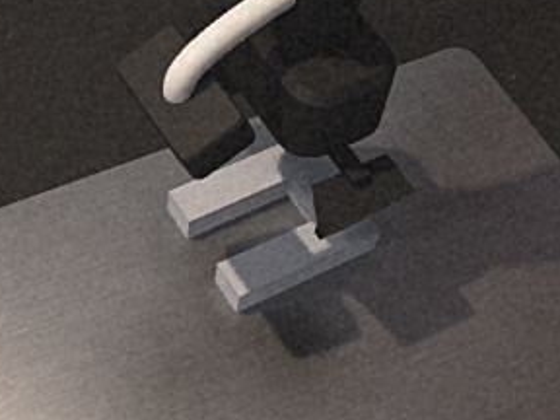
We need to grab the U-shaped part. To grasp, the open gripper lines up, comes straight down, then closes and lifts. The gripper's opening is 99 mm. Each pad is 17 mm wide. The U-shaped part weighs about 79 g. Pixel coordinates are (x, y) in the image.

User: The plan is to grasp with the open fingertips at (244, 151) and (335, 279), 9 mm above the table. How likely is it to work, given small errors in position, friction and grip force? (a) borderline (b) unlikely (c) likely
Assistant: c
